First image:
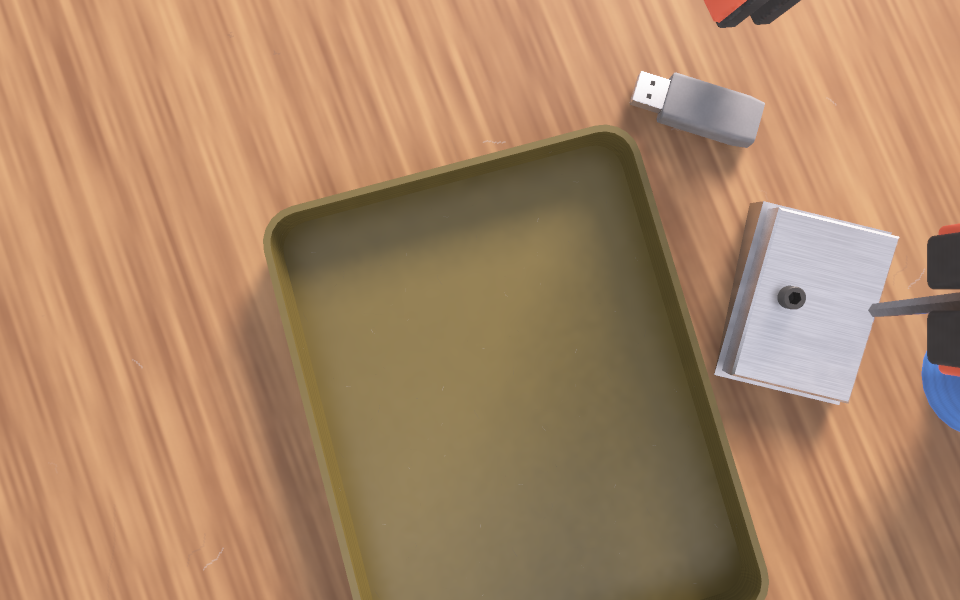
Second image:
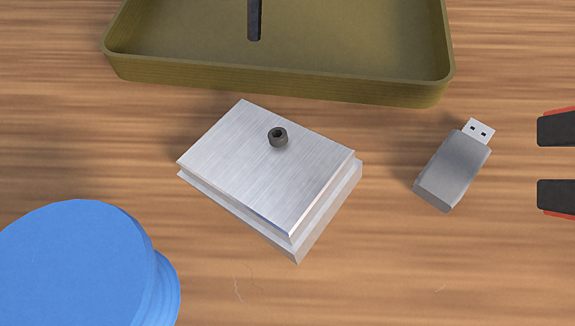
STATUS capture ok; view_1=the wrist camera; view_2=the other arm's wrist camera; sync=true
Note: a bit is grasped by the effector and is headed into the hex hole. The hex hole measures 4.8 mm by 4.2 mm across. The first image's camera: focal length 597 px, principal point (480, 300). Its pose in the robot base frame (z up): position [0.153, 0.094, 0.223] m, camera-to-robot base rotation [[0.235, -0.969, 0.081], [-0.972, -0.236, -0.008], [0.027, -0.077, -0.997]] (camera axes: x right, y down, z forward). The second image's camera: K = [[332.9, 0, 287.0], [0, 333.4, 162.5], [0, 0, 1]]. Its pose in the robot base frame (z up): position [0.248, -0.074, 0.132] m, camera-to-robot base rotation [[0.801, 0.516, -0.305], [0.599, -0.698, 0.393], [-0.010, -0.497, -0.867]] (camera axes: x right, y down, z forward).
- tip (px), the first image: (876, 310)
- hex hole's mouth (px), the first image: (794, 298)
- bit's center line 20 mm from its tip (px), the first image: (906, 307)
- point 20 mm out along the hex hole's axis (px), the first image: (827, 303)
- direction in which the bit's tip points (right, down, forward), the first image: [0.27, 0.05, 0.96]
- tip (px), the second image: (253, 39)
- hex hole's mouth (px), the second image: (277, 133)
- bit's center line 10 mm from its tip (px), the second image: (254, 5)
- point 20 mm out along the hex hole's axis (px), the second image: (267, 97)
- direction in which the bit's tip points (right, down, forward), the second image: [-0.09, 0.72, 0.69]
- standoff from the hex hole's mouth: 44 mm
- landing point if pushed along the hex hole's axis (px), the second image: (278, 133)
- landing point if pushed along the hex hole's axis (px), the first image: (794, 296)
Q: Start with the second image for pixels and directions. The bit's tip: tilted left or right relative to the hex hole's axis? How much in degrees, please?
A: 15° left
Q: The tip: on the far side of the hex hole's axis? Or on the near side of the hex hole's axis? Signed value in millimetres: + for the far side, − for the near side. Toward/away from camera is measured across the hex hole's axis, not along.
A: 0
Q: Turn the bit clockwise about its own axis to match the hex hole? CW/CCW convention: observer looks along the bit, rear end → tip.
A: yes
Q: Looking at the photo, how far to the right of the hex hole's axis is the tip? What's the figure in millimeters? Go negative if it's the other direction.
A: 1
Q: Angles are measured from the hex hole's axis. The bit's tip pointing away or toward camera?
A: toward
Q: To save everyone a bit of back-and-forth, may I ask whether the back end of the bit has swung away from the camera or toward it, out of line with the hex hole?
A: Away
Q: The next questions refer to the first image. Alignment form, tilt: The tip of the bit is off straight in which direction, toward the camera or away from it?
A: The tip is off straight by 16° away from the camera.
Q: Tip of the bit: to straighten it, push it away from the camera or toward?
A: Toward
